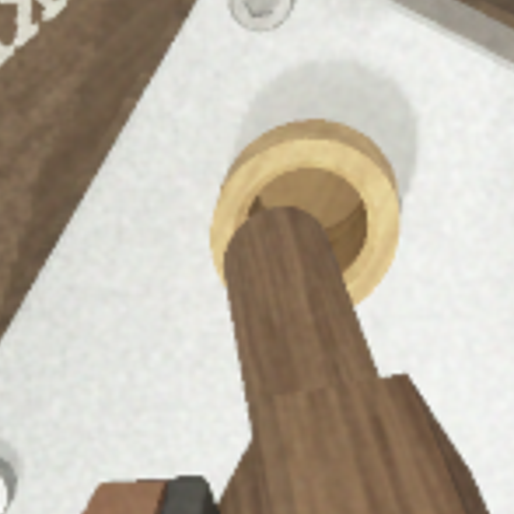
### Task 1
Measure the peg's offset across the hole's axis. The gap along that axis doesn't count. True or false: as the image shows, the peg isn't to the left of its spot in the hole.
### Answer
False
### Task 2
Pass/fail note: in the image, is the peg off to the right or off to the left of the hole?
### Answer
Off to the left
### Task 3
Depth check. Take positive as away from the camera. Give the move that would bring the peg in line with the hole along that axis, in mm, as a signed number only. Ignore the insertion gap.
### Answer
+2.8
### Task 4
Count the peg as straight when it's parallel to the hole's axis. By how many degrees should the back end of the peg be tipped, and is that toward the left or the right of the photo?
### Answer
10°, toward the left.
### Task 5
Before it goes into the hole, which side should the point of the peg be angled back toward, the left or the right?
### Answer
It should be angled back toward the right.
